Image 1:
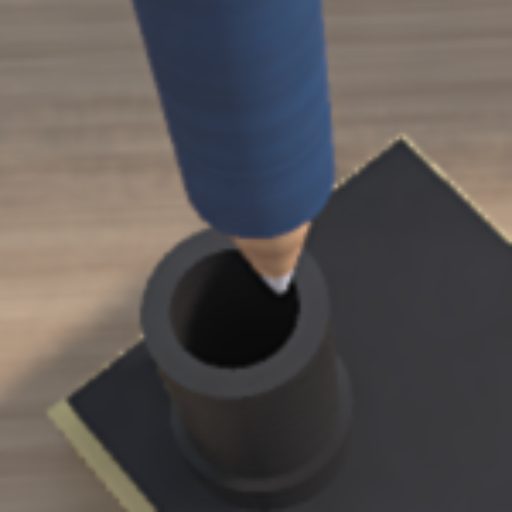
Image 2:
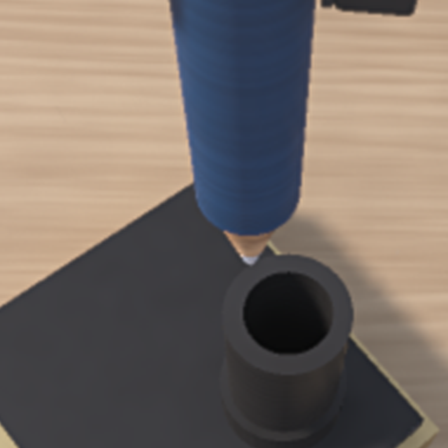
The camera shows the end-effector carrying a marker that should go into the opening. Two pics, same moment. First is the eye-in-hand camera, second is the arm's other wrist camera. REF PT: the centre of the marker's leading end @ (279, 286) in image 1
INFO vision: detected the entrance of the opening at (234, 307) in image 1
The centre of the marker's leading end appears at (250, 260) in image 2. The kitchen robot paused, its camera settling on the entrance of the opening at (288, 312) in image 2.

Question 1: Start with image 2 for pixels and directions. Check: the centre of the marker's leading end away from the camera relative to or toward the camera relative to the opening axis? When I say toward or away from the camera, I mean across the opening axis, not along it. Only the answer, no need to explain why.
Away
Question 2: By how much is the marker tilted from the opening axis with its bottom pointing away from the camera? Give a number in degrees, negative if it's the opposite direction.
2
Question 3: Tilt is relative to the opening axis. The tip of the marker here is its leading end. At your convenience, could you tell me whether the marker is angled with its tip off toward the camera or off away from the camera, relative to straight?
Away
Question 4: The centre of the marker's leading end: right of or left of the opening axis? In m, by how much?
Left, 0.0073 m
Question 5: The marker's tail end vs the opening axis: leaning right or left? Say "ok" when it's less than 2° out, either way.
ok
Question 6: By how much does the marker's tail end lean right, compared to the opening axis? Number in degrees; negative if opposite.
0
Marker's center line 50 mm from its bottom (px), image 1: (237, 51)
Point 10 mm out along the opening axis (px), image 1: (226, 278)
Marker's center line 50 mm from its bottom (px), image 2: (246, 112)
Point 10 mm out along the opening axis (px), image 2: (289, 292)
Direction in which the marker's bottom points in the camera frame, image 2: [-0.13, 0.40, 0.91]
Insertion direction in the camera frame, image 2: [-0.13, 0.43, 0.89]
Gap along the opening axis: 0.0155 m
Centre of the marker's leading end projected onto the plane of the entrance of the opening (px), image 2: (251, 294)
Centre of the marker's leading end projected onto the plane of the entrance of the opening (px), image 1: (288, 331)
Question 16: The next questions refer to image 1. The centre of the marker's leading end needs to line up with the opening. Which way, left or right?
Left
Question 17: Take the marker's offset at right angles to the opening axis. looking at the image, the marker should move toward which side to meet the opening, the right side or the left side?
the left side
